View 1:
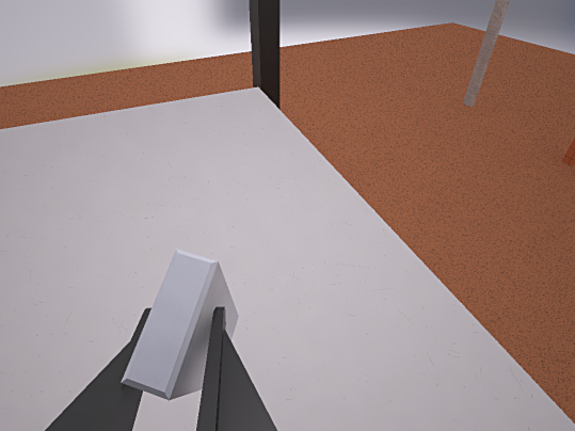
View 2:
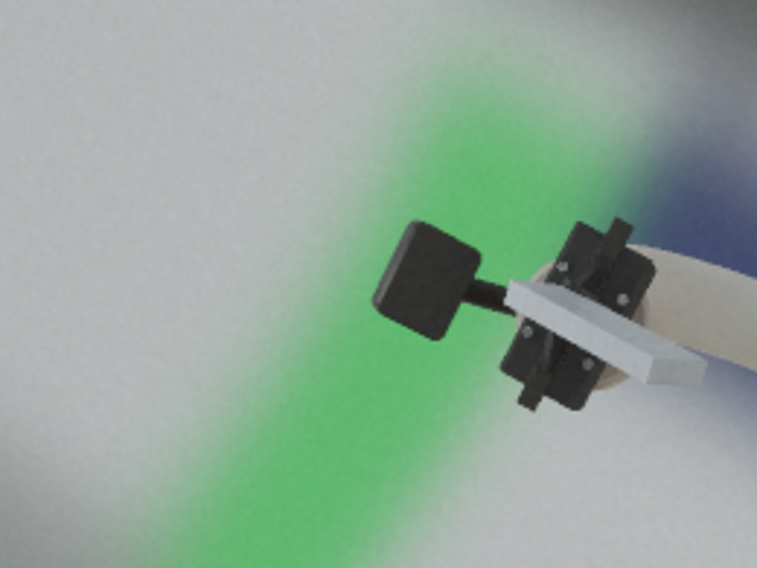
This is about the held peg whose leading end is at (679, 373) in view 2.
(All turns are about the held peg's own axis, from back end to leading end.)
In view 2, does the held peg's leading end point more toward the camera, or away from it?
Toward
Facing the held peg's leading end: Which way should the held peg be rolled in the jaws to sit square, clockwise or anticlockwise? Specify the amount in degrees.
Clockwise, 18°
